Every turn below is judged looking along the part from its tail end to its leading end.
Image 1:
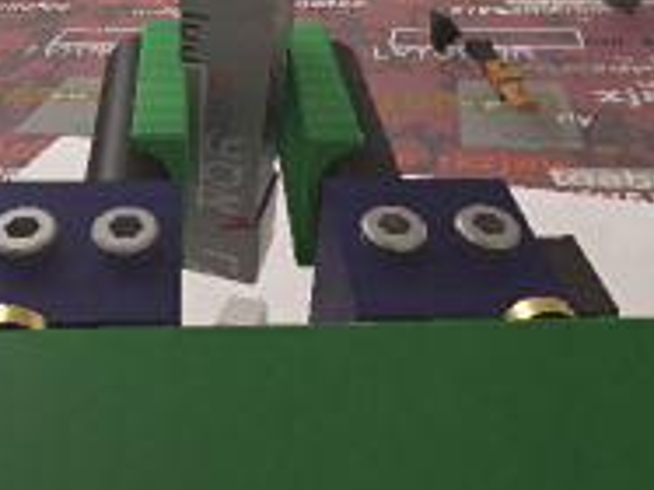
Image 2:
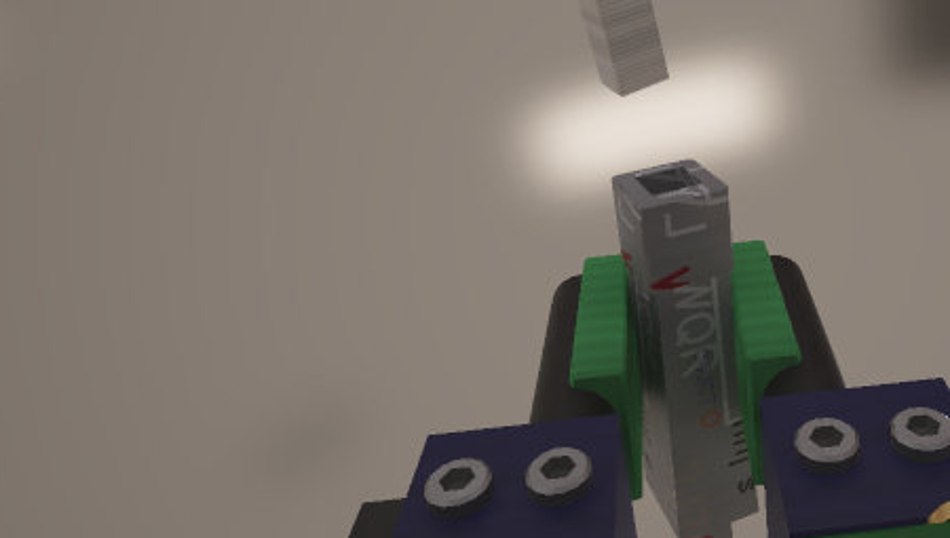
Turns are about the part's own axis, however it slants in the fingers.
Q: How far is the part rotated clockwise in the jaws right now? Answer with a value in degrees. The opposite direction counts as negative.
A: +19

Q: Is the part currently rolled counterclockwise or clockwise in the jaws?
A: clockwise
